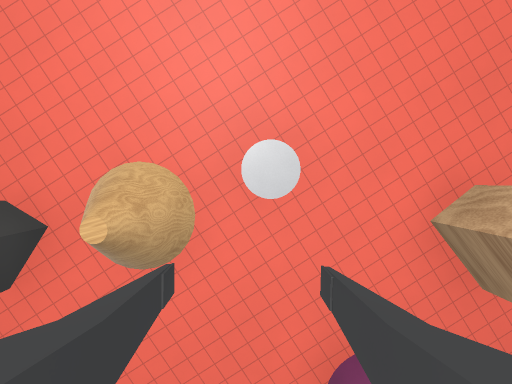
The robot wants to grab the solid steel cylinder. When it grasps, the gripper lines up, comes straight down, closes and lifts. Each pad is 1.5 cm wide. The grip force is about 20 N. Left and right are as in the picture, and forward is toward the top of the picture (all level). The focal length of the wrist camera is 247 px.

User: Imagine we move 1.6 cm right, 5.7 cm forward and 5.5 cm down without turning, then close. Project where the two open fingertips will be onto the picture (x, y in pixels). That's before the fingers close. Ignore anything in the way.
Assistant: [220, 169] and [321, 172]

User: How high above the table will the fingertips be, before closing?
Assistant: 1.7 cm

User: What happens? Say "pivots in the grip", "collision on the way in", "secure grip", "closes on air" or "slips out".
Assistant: secure grip

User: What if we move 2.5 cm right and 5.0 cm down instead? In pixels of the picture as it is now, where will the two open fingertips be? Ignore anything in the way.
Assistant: [231, 250] and [334, 251]

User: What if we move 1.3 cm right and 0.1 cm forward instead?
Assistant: [199, 274] and [345, 277]

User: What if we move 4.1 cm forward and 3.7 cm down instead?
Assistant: [191, 192] and [305, 195]

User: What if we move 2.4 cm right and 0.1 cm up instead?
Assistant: [223, 278] and [369, 280]

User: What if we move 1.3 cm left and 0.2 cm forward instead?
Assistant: [147, 274] and [293, 276]

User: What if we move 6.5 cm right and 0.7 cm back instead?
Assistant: [305, 291] and [447, 293]

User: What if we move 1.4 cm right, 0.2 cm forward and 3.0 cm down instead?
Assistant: [212, 255] and [329, 257]
